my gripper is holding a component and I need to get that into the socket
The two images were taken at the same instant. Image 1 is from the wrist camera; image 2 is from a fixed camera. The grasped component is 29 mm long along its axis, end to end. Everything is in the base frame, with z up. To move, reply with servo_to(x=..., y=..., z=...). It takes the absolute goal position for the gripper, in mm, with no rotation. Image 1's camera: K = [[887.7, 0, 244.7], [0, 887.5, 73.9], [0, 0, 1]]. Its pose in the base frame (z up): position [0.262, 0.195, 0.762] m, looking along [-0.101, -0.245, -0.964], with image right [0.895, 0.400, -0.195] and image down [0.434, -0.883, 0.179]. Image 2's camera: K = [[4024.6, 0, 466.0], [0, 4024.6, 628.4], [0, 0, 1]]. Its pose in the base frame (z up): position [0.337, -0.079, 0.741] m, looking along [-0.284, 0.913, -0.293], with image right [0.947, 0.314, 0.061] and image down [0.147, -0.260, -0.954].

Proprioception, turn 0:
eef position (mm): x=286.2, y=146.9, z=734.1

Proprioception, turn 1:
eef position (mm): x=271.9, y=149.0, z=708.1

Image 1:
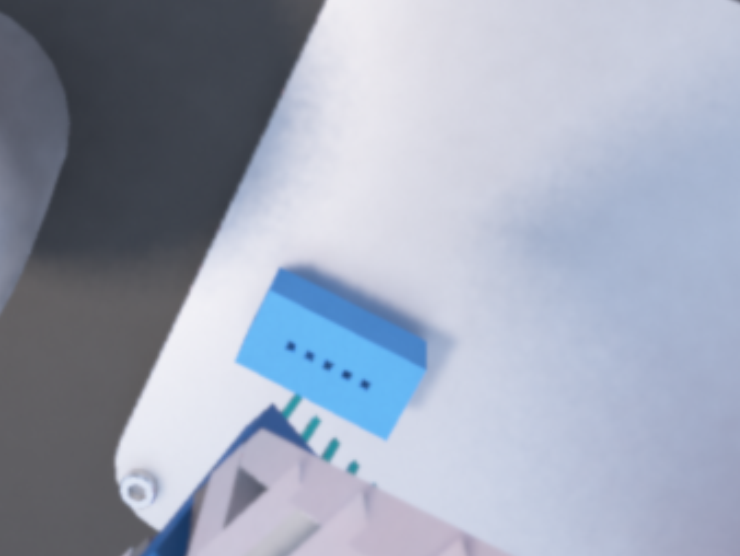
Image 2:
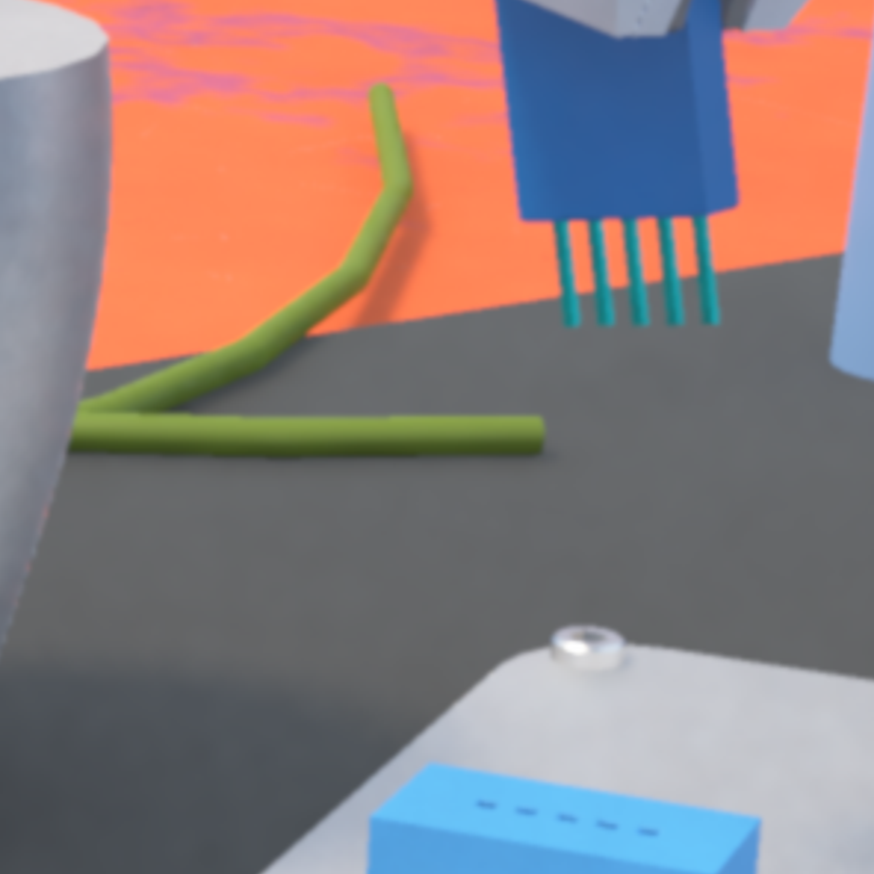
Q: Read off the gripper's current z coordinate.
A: 708.1

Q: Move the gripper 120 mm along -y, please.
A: servo_to(x=271.9, y=29.0, z=708.1)

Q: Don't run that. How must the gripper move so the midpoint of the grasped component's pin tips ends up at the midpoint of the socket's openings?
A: servo_to(x=272.0, y=140.1, z=679.7)
